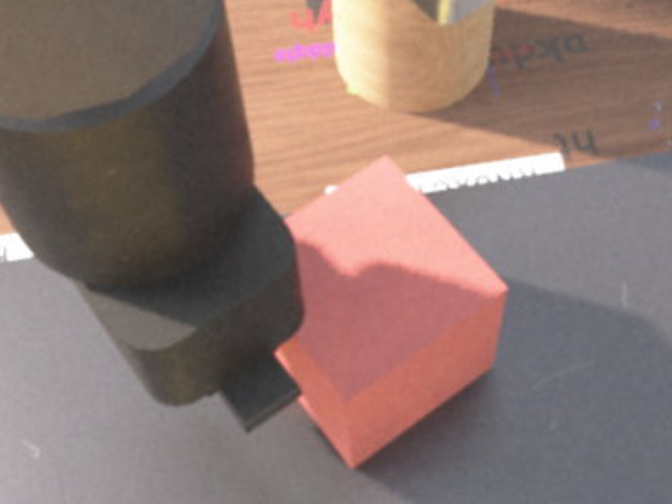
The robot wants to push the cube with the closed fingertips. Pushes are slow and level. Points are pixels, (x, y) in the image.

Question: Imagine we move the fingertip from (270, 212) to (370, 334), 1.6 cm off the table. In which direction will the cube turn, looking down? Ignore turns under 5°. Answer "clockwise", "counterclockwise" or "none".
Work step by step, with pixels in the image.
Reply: In the image, it goes mostly down.
The center of mass is at (368, 313). Projected to the push's height, it's at (369, 330).
The push's line passes through the center of mass.
Pushing down, through the center of mass, slides it with almost no turn.
Answer: none
